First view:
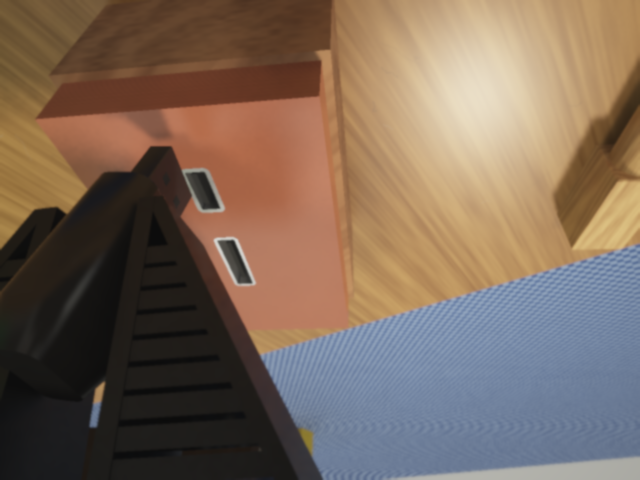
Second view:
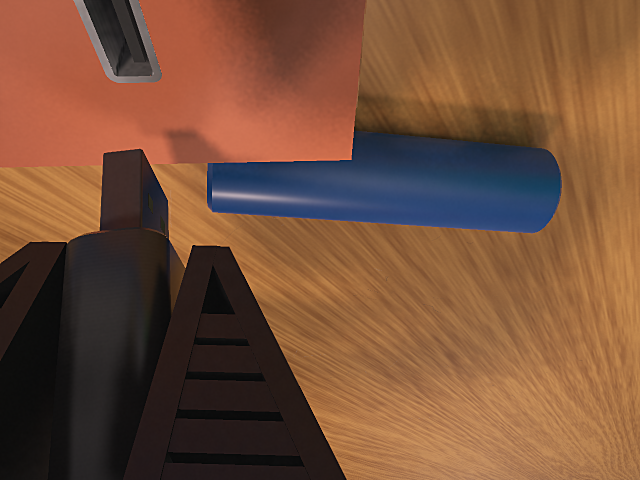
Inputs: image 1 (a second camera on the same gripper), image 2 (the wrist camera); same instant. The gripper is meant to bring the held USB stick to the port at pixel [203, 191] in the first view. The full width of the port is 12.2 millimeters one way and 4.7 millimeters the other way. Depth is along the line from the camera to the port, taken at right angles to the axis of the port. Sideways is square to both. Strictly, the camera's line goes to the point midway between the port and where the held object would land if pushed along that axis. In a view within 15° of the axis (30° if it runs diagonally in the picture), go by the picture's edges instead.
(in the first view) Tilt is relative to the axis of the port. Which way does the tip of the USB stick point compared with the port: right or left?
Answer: Right
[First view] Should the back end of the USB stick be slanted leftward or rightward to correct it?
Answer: It should be slanted rightward.
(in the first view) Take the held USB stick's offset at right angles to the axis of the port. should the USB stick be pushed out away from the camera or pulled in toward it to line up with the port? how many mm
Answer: pushed out away from the camera, 12.5 mm
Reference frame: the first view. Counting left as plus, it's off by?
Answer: 7.1 mm
